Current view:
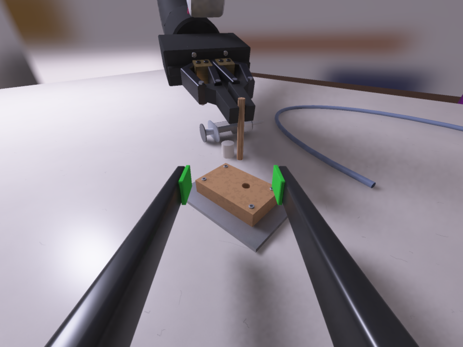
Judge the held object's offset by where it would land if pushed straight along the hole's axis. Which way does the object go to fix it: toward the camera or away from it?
Toward the camera, 27.3 mm.
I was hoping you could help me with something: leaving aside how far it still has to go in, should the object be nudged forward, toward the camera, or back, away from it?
forward
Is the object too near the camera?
No
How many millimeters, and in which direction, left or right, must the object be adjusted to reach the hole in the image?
6.1 mm, right
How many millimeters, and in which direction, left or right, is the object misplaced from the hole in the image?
6.1 mm, left
